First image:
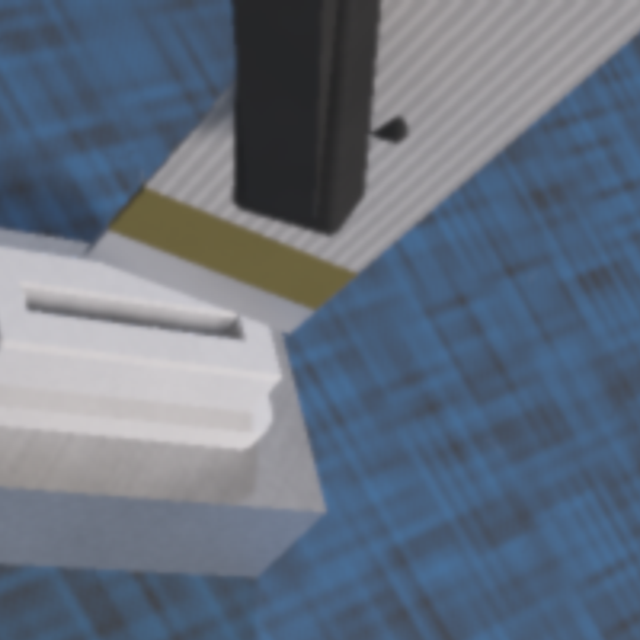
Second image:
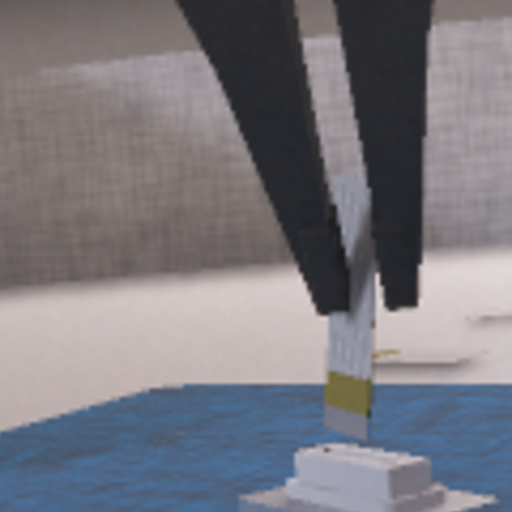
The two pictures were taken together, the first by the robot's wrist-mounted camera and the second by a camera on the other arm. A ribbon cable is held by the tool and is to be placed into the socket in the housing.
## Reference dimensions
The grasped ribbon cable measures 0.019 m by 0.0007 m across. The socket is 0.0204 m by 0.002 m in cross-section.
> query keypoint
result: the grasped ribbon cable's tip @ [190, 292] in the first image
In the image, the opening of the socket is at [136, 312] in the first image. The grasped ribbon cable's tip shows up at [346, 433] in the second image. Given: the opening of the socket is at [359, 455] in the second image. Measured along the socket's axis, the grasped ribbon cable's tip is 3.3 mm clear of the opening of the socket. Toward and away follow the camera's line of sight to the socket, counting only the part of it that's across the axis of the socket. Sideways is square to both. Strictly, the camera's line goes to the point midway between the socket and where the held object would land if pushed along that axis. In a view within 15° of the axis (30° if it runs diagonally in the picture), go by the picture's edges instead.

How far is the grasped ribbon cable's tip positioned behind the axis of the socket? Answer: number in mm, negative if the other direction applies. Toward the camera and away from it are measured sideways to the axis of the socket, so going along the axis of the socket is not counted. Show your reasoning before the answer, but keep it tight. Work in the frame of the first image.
The first image: bottom at [190, 292], socket at [136, 312]
The second image: bottom at [346, 433], socket at [359, 455]
Let g be the gap along the axis, d the offset away from the first image's camera, and s the offset to the right in the first image
s ≈ 2.4 mm
In the first image it looks 4.0 mm out along the axis: 0.73 g + 0.68 d - 0.01 s = 4.0
In the second image it looks -1.8 mm across the axis (right is positive): -0.99 d + 0.17 s = -1.8
Solving: g = 3.4 mm, d = 2.2 mm
=> 2.2
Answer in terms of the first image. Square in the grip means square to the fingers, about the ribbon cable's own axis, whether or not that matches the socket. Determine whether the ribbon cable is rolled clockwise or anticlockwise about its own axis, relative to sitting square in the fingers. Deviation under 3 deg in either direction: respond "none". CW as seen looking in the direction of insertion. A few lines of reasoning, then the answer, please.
Across its bottom, its midline runs from [86, 252] to [288, 329]
Square in the fingers, that would run from [105, 200] to [271, 380]
So it's rolled about 32° anticlockwise
=> Anticlockwise
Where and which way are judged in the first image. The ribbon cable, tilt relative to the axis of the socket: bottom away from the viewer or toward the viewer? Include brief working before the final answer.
Bottom at [190, 292]
30 mm back along its center line: [413, 74]
If it were straight, that would be at [411, 14]
The difference has a component of 35.2 px toward the viewer
At about 9.27 px/mm, that's 35.2 / 9.27 = 3.8 mm
Its tail end leans asin(3.8 / 30) = 7° that way, so its bottom points away from the viewer
=> Away
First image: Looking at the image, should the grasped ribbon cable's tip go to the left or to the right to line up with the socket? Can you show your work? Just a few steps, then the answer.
Bottom at [190, 292], socket at [136, 312]
Gap along the axis ≈ 3.3 mm
Pushed straight in, it lands at [170, 317]
Its miss has a component of 30.1 px to the right
Scale that way ≈ 12.78 px/mm
Offset = 30.1 / 12.78 = 2.4 mm
=> Left
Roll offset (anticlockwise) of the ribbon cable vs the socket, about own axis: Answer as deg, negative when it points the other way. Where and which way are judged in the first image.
-13
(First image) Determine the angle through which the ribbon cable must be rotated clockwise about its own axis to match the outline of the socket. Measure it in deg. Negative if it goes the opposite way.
-13
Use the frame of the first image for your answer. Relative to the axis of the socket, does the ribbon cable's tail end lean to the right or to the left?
Right
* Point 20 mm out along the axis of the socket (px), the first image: [266, 143]
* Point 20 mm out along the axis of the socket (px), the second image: [347, 337]
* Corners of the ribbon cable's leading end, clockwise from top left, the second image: [323, 426], [327, 426], [370, 441], [366, 441]
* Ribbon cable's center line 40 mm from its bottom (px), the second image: [355, 195]
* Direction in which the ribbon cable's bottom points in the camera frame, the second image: [-0.04, 1.00, 0.00]
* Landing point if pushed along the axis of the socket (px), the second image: [348, 453]
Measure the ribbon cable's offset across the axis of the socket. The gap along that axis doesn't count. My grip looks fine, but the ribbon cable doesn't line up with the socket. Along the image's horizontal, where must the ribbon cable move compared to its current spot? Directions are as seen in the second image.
To the right of it.
